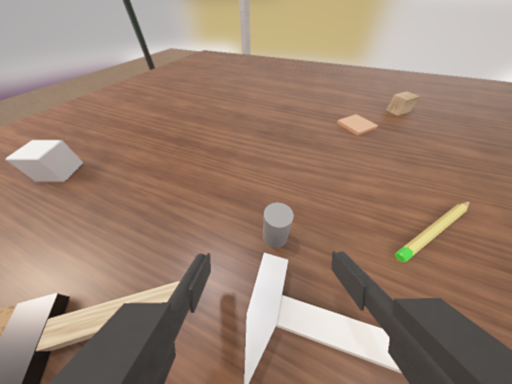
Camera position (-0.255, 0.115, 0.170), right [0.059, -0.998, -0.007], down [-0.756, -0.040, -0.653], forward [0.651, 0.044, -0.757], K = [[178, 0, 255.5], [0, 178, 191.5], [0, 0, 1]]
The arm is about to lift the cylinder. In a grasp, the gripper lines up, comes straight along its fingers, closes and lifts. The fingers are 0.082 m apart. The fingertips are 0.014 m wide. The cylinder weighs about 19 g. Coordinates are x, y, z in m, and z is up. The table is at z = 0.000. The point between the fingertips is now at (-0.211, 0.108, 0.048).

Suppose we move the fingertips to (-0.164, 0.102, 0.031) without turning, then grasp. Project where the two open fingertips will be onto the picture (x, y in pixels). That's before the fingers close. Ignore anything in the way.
(231, 216) and (321, 215)

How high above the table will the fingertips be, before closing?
0.031 m

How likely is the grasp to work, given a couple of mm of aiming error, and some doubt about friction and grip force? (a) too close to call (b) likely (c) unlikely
b
